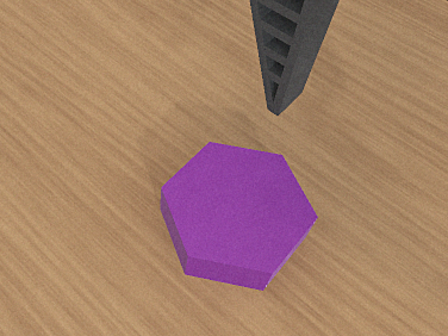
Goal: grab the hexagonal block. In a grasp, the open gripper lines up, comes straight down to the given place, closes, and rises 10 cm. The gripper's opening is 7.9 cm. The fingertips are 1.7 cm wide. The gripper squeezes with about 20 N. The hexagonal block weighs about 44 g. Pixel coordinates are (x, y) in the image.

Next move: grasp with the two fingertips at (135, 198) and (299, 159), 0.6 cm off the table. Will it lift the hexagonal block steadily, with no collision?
Yes.
